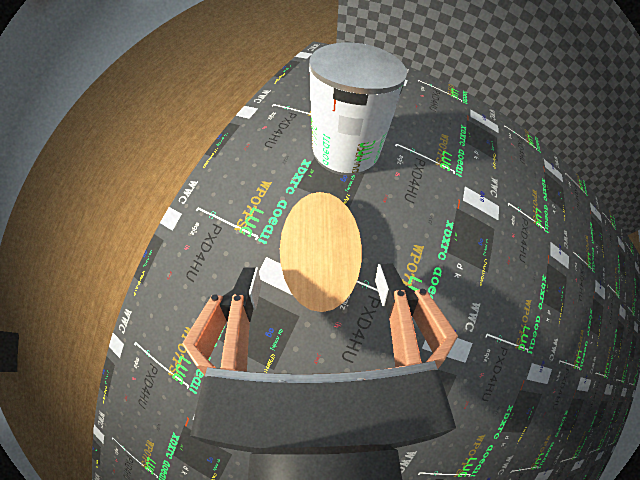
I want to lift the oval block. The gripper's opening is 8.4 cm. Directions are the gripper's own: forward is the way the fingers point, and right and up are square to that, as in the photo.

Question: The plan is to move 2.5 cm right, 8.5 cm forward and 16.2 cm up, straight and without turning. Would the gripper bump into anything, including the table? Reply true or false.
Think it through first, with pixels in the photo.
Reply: Path of the gripper's tip: (318, 275) to (343, 48)
Height above the table: 3.9 cm to 10.9 cm
After 12.1 cm, a finger hits the can at (392, 103).
Answer: true
